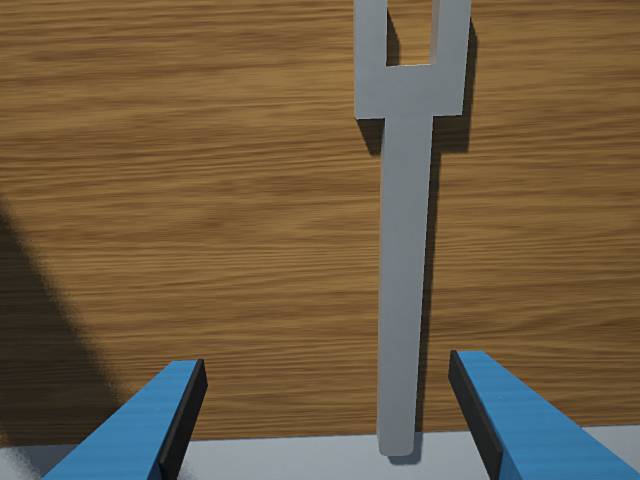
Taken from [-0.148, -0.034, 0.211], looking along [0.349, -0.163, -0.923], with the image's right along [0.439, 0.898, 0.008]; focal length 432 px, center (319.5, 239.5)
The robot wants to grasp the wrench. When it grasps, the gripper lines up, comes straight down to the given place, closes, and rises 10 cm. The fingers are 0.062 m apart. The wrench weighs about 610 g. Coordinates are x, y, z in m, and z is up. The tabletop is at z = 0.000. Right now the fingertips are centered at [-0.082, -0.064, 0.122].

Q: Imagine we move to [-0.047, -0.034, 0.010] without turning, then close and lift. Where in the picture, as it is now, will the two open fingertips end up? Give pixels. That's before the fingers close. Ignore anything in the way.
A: [342, 254] and [463, 250]

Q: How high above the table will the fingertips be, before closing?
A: 0.010 m

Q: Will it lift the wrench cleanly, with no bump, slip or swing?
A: Yes.
